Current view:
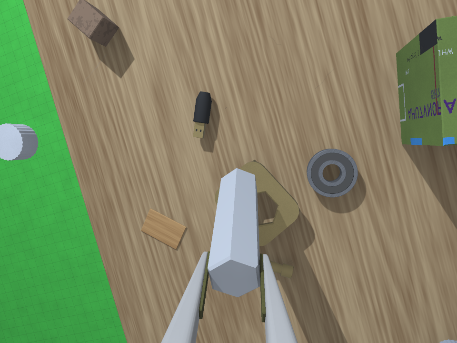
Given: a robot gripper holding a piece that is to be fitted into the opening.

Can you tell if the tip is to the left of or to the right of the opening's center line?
Left
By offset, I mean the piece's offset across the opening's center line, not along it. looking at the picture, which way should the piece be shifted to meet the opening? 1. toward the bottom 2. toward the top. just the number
1
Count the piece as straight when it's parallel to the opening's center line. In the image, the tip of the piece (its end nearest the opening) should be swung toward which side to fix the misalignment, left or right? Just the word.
right
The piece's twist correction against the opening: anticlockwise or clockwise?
The twist correction is clockwise.
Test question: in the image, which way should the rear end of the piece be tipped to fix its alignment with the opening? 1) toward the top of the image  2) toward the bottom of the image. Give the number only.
1
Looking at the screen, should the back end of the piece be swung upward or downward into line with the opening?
upward
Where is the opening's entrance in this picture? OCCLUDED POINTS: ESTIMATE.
x=259, y=209
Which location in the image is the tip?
x=239, y=184
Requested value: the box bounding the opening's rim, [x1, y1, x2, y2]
[242, 192, 277, 226]
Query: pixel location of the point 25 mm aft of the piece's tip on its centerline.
x=238, y=204
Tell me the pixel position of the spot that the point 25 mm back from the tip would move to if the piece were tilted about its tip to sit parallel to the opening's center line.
x=232, y=189
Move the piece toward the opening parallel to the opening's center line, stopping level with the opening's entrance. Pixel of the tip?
x=243, y=180
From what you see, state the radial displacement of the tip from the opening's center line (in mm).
25.0
